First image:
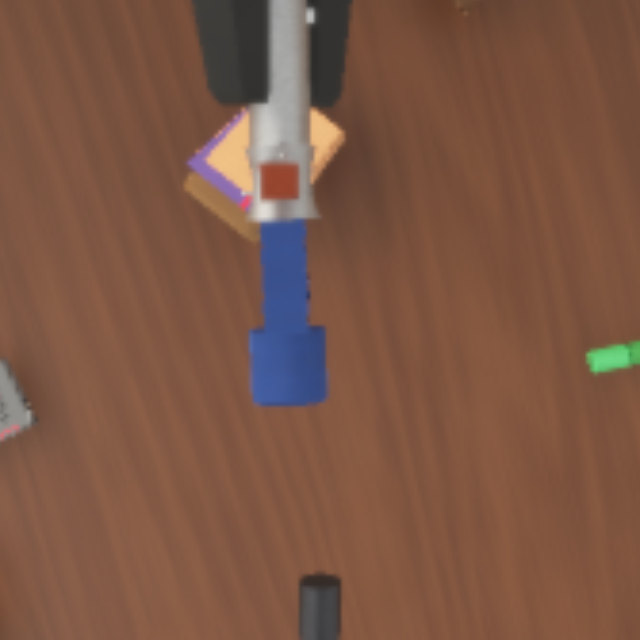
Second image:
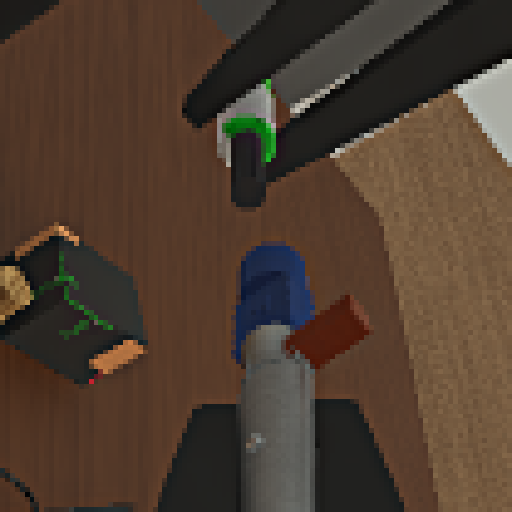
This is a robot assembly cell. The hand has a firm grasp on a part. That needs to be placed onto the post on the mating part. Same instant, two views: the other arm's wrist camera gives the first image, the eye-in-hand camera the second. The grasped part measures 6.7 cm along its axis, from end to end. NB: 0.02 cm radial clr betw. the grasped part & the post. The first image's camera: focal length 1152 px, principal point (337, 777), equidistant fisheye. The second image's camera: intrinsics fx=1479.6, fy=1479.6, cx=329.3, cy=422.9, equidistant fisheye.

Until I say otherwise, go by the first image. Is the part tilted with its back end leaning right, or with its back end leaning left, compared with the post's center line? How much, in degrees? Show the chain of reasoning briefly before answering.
Leading end at (289, 400)
50 mm back along its center line: (276, 25)
If it were straight, that would be at (289, 23)
The difference has a component of 13.8 px left
At about 8.09 px/mm, that's 13.8 / 8.09 = 1.7 mm
Its back end leans asin(1.7 / 50) = 2° that way, so its leading end points right
=> left, 2 degrees
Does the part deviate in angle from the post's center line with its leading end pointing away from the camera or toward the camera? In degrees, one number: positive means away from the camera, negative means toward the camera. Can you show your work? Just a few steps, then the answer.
If it were straight, the part would be seen about 78° from end-on
It's seen about 80° from end-on
Its back end leans 80 - 78 = 2° away from the camera, so its leading end points toward the camera
=> -2
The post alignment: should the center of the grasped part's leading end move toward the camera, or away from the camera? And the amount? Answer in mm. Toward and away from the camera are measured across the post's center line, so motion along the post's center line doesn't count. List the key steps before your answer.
The first image: leading end at (289, 400), post at (320, 580)
The second image: leading end at (272, 271), post at (247, 193)
Let g be the gap along the axis, d the offset away from the first image's camera, and s the offset to the right in the first image
s ≈ -4.0 mm
In the first image it looks 24.1 mm out along the axis: 0.93 g + 0.37 d = 24.1
In the second image it looks 3.4 mm across the axis (right is positive): -0.79 d - 0.61 s = 3.4
Solving: g = 26.4 mm, d = -1.2 mm
=> away, 1.2 mm
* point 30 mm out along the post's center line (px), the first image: (320, 372)
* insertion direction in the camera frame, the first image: [-0.01, 0.85, 0.52]
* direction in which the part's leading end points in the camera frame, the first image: [0.03, 0.88, 0.48]
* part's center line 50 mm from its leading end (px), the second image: (277, 461)
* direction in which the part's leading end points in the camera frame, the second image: [-0.04, -0.54, 0.84]
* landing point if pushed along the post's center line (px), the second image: (268, 207)
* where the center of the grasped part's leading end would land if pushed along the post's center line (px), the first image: (291, 584)
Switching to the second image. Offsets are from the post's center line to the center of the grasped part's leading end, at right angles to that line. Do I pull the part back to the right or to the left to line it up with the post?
left
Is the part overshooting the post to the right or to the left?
right
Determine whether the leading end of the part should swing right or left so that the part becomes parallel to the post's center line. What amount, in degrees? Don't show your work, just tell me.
left, 1 degree
